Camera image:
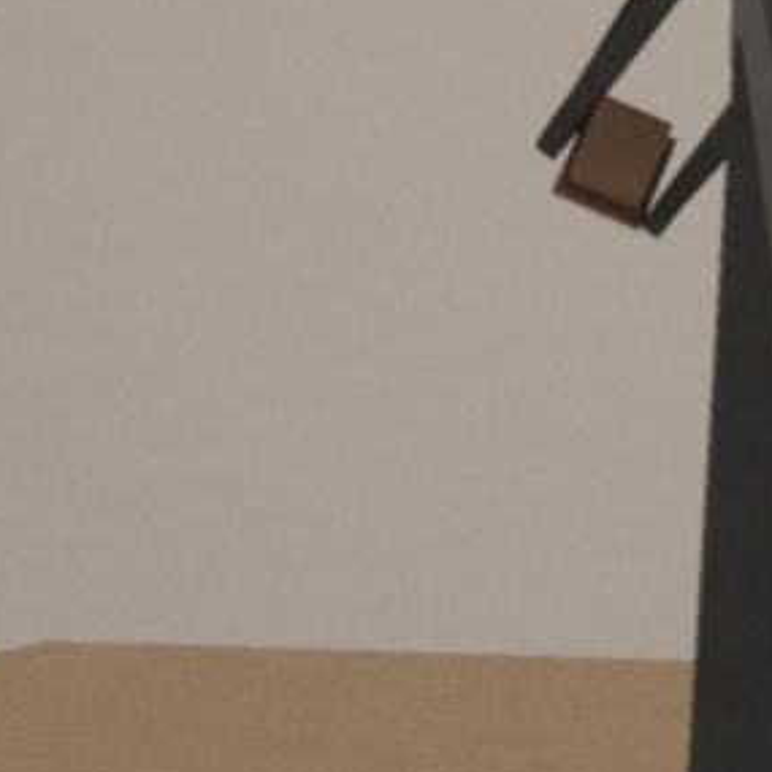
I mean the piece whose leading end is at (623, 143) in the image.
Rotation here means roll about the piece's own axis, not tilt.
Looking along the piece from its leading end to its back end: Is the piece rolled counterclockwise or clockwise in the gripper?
counterclockwise

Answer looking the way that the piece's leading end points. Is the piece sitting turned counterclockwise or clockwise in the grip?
clockwise

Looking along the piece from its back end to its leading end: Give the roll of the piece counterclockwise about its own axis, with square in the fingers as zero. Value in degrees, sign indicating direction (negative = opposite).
-13

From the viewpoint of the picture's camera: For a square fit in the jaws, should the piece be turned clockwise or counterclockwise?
clockwise
